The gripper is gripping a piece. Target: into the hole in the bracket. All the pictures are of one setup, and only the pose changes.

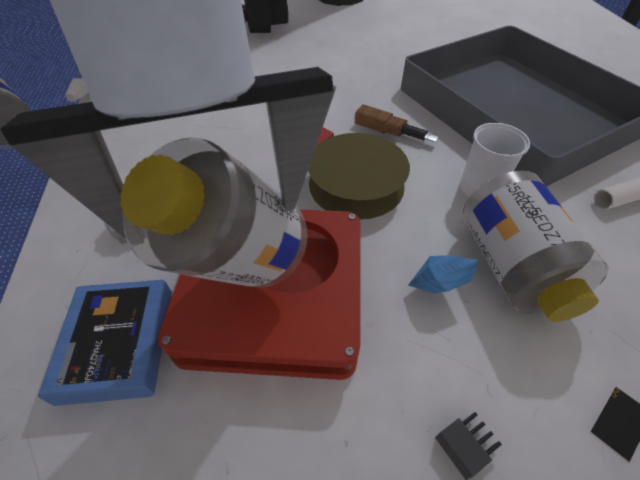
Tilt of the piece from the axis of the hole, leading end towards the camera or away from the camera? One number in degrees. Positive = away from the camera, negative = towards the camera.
23
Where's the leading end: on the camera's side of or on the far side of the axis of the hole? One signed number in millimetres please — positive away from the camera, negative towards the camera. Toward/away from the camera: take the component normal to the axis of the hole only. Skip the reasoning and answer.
-3.7
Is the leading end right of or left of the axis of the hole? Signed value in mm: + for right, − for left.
-15.5
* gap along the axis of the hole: 21.1 mm

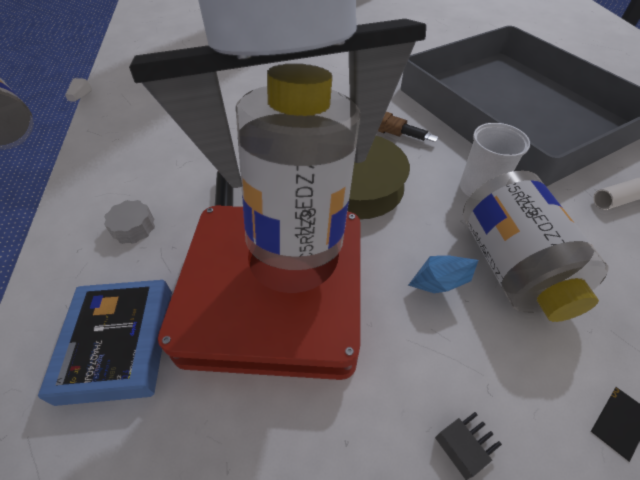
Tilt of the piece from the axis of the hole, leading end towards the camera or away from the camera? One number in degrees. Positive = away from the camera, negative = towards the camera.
-11
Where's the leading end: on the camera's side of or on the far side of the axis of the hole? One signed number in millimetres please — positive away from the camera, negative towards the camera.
-8.1
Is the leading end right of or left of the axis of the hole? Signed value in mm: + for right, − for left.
1.4
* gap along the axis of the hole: 24.2 mm

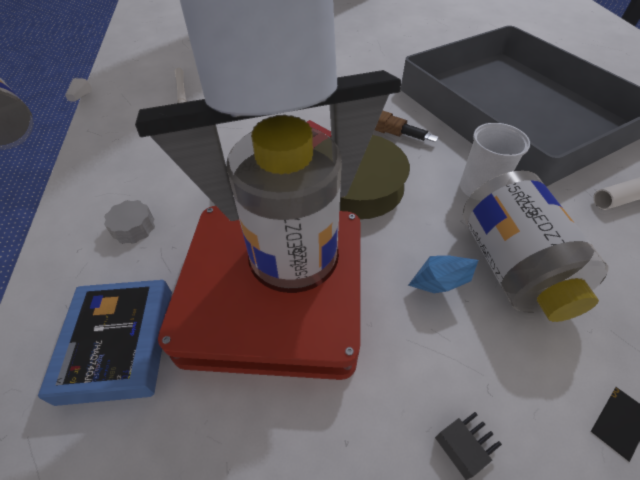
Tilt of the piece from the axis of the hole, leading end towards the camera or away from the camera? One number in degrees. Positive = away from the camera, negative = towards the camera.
0
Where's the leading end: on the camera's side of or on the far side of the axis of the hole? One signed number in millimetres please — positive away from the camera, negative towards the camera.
0.0
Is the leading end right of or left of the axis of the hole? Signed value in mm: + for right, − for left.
0.0
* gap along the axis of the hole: 1.0 mm

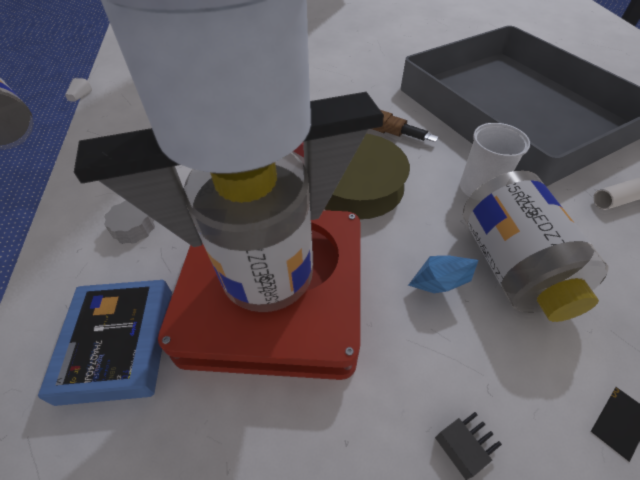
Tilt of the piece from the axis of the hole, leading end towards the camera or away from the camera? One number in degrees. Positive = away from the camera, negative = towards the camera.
2
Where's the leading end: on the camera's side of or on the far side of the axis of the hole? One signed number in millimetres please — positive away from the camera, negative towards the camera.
-12.3
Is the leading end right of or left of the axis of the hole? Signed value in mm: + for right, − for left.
-16.4
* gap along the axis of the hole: 3.2 mm

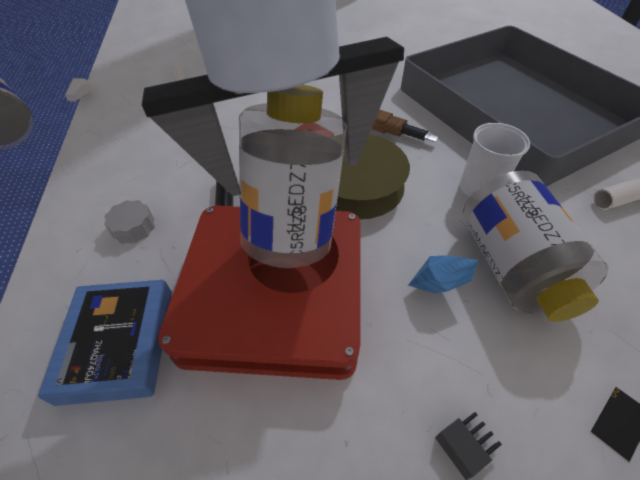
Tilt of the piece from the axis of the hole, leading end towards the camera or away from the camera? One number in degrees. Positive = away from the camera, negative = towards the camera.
-18
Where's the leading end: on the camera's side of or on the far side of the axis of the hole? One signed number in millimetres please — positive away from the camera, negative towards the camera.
1.1
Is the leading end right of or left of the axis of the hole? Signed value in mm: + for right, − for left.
-3.7
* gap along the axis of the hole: 9.5 mm

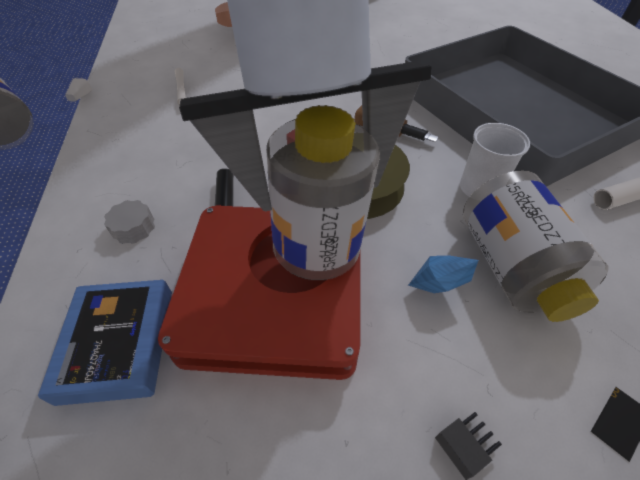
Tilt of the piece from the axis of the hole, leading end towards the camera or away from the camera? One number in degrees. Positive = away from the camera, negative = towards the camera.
-1
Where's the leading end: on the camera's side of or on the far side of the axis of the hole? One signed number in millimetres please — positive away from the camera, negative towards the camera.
2.9
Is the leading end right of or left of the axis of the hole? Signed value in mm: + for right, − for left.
14.0
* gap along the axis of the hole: 2.5 mm

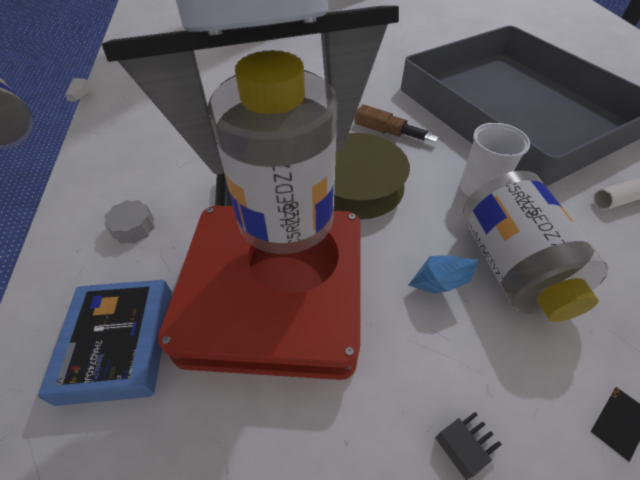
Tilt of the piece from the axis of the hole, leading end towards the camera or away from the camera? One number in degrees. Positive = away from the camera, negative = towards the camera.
0
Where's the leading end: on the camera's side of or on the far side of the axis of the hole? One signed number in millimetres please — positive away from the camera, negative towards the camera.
4.0
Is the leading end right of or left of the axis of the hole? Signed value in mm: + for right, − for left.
-2.2
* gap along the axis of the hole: 27.6 mm

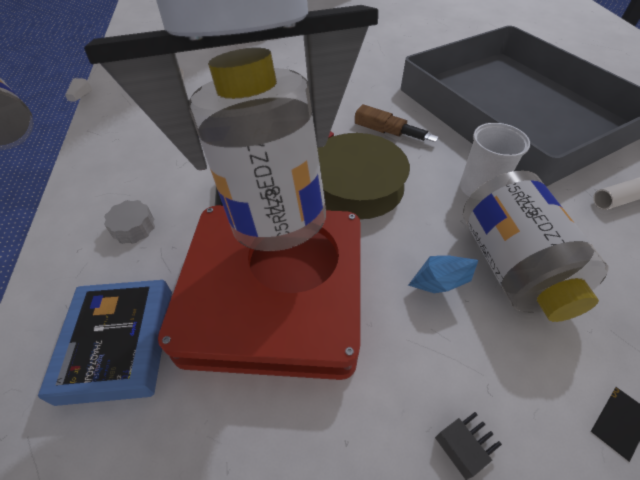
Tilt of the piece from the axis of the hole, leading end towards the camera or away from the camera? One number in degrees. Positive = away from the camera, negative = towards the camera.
-11
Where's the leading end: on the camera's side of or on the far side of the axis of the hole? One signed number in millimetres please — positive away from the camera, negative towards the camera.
3.5
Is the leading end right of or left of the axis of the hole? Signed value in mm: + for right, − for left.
-5.7
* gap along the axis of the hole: 26.2 mm
